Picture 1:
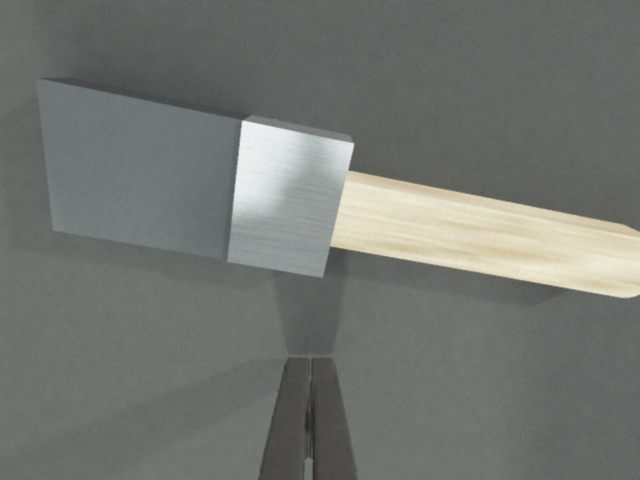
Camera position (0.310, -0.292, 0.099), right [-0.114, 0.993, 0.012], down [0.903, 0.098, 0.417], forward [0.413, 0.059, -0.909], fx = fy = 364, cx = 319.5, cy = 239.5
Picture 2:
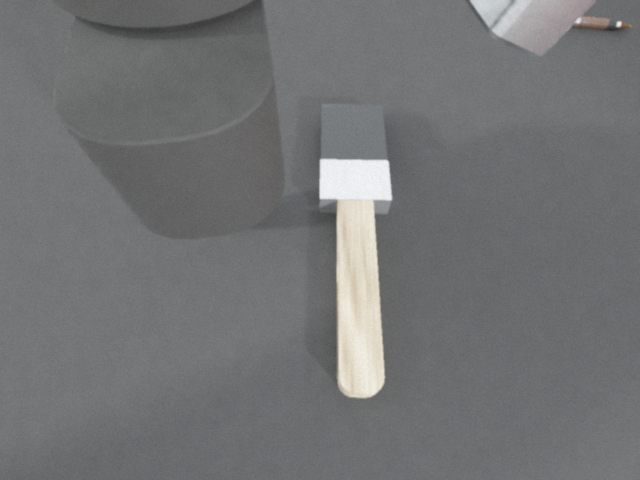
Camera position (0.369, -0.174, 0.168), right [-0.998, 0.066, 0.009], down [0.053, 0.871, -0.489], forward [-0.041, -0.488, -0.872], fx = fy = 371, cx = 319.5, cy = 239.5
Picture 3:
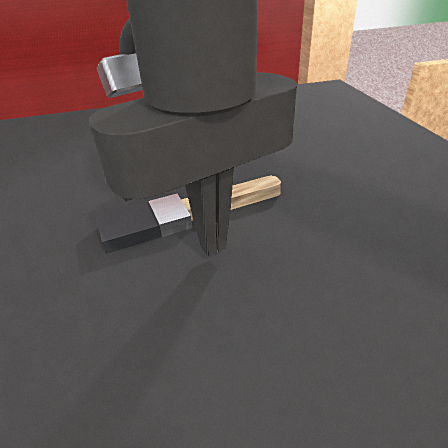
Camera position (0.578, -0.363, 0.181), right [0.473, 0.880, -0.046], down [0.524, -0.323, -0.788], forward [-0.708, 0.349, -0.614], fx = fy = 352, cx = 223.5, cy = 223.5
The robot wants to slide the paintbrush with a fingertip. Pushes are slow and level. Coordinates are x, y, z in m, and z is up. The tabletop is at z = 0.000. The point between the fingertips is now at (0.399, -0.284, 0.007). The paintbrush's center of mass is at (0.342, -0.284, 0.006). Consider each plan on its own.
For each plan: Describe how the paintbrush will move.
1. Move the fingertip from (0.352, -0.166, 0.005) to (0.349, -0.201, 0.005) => It slides along with almost no turn.
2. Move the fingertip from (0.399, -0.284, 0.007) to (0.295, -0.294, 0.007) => It slides, and turns clockwise by about 35° (seen from above).
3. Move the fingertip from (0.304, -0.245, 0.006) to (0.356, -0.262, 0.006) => It slides, and turns clockwise by about 20° (seen from above).
